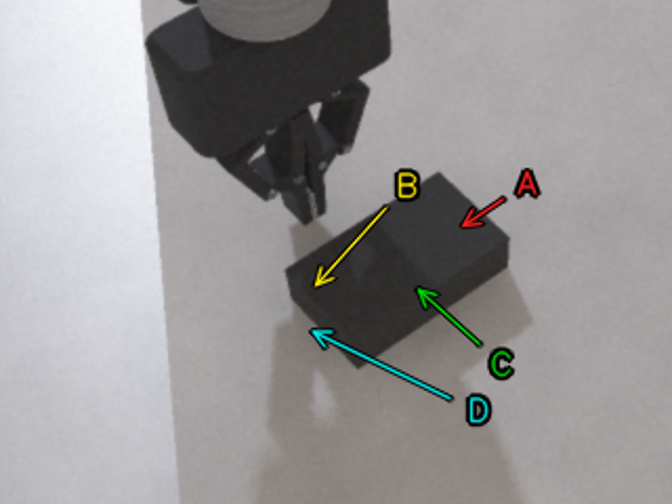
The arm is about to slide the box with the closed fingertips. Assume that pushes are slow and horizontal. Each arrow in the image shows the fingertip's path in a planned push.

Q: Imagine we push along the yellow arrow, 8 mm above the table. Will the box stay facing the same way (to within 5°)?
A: No
